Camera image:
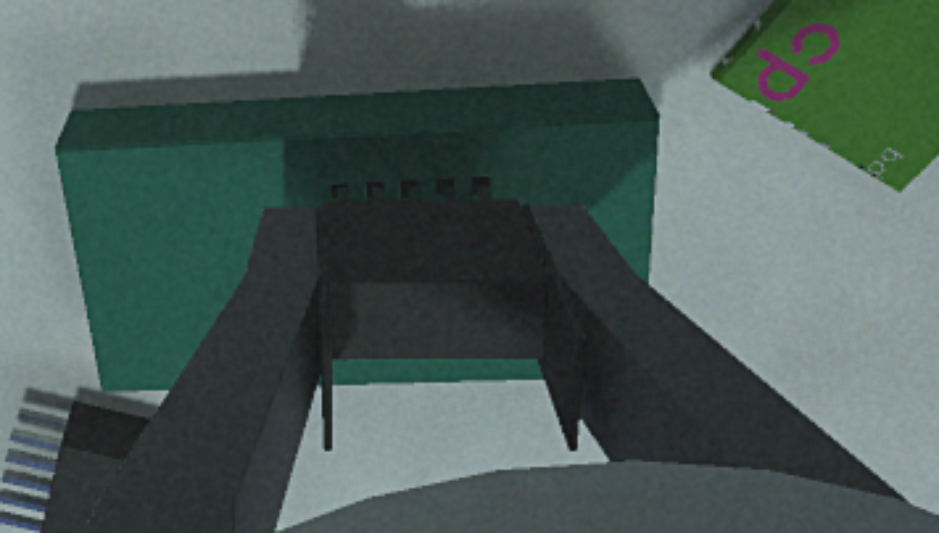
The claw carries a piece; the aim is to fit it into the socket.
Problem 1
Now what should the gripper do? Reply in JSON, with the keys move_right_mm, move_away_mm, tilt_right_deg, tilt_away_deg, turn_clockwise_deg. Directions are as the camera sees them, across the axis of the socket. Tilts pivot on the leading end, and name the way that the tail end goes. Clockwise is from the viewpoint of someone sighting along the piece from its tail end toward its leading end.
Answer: {"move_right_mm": -0.2, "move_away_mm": 0.0, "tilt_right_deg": -3, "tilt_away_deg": 5, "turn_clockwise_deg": -4}
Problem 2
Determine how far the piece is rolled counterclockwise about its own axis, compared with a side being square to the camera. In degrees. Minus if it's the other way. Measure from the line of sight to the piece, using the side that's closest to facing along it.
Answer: -12
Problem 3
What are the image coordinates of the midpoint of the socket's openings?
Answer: (410, 203)
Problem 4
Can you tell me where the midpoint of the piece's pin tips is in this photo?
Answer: (411, 206)
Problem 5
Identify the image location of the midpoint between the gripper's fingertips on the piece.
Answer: (420, 253)
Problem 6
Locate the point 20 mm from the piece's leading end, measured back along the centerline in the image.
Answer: (427, 276)
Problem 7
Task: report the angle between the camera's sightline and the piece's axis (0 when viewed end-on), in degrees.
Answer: 27
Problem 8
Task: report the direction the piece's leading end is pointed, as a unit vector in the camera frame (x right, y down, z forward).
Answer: [0.04, -0.35, 0.93]
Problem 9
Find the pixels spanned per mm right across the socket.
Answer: 6.9
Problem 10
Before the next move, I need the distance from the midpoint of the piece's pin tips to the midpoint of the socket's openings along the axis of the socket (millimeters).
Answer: 0.9
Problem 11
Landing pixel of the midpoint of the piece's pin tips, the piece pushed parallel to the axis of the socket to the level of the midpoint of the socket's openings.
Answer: (411, 203)
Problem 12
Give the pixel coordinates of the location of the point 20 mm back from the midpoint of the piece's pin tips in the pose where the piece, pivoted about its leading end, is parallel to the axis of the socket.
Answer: (421, 289)
